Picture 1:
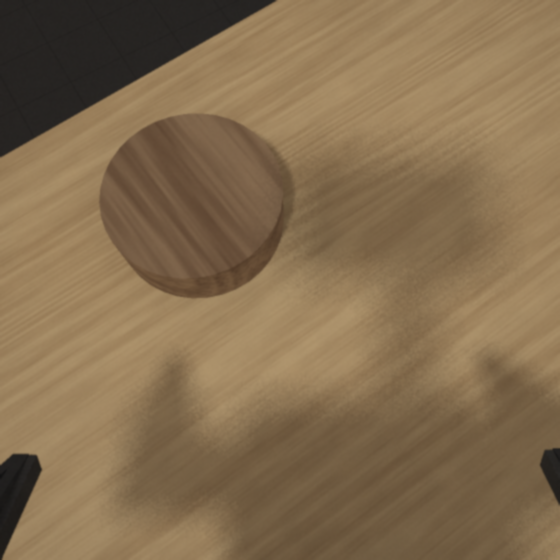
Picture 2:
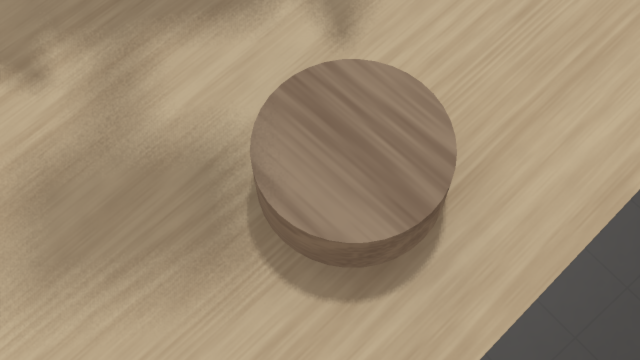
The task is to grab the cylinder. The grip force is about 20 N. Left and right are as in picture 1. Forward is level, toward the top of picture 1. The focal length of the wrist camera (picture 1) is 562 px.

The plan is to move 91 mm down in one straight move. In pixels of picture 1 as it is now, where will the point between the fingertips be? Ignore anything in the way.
(289, 464)

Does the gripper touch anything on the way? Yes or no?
Yes

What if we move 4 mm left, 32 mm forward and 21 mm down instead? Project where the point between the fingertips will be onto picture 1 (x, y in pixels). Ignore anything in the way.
(273, 324)
